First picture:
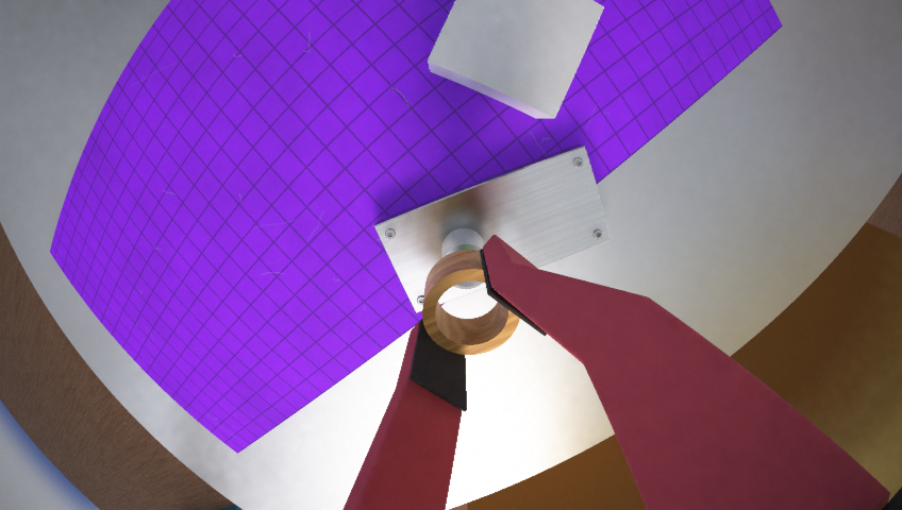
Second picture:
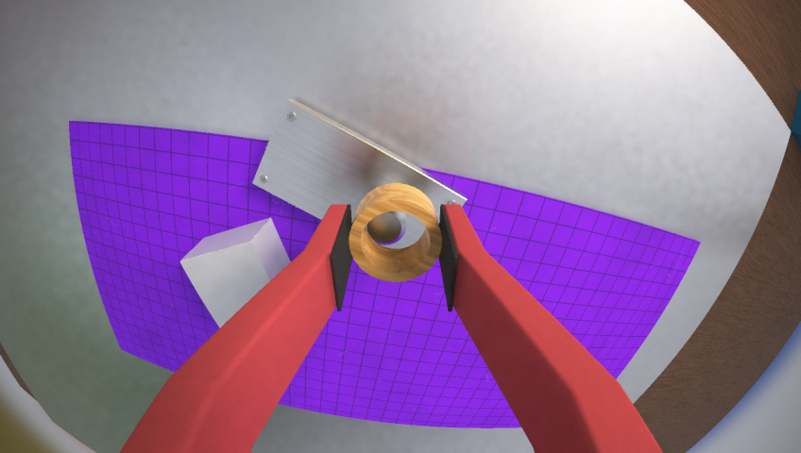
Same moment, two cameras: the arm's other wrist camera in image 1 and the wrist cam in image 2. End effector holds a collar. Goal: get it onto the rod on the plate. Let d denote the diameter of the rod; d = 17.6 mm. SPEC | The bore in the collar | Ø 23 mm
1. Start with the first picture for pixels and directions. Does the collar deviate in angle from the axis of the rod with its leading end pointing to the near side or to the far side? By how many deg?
0°
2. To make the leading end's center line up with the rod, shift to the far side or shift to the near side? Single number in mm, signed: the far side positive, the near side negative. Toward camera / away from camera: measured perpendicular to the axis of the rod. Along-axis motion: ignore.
-6
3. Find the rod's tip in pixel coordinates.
[466, 269]
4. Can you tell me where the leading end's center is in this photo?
[468, 290]
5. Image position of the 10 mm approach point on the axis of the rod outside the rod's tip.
[468, 281]
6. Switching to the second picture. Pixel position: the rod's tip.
[384, 227]
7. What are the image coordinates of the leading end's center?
[395, 222]
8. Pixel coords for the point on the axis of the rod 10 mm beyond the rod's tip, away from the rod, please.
[383, 239]
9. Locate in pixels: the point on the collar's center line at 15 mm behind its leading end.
[395, 240]
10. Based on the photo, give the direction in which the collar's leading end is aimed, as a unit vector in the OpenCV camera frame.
[0.00, -0.42, 0.91]
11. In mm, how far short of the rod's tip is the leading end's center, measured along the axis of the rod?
4 mm
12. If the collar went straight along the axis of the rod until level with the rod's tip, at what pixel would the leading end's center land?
[395, 217]
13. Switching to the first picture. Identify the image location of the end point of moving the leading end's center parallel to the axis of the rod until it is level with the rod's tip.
[467, 285]
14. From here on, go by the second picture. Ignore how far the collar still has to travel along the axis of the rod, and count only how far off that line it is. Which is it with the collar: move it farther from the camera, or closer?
Move it farther from the camera, 5 mm.
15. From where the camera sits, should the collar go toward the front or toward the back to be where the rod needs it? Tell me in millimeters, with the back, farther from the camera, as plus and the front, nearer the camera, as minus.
+5 mm
